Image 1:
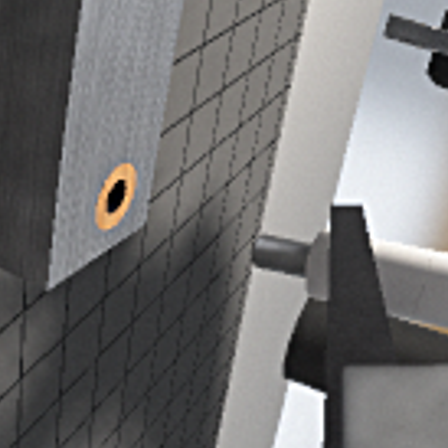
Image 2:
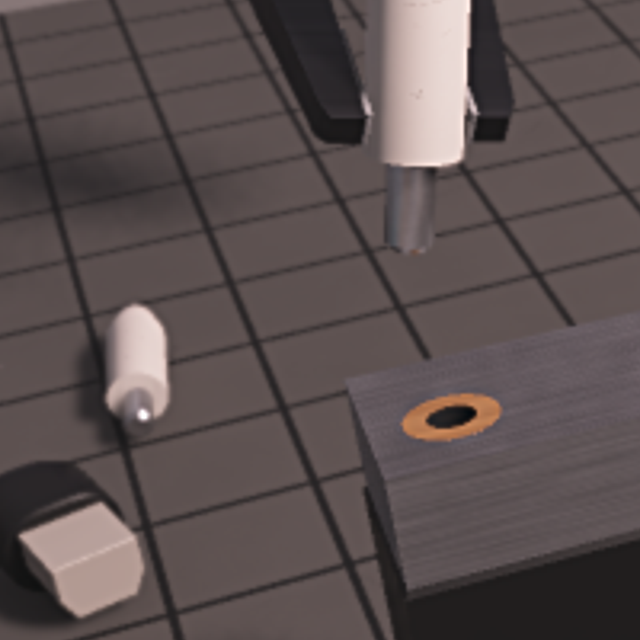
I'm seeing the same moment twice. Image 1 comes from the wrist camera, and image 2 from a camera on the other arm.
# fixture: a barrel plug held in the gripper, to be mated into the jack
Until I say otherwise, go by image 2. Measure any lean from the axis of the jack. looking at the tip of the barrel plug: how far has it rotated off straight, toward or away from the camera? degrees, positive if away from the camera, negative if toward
-3°
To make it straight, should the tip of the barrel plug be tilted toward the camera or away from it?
The tip should be tilted 3° away from the camera.
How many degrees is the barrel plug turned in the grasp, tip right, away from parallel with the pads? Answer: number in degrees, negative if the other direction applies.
0
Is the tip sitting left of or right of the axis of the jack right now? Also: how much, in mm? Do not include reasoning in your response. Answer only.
1.2 mm left
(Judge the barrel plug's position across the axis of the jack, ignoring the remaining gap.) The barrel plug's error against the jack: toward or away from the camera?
Toward
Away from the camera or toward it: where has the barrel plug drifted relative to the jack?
Toward it
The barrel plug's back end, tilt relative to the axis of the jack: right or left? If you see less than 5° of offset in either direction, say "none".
Right
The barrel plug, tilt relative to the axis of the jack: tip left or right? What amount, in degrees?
12° left
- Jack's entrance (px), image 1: (116, 196)
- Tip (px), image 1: (256, 249)
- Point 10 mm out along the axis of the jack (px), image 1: (168, 218)
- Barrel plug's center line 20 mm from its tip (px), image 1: (374, 275)
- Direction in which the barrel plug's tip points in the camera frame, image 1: [-0.91, -0.20, 0.38]
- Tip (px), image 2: (408, 248)
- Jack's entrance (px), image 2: (451, 417)
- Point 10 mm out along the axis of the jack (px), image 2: (437, 340)
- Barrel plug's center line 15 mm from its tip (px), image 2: (414, 117)
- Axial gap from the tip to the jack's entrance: 23.8 mm
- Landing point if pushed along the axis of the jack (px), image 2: (444, 436)
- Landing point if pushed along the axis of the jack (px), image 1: (130, 196)
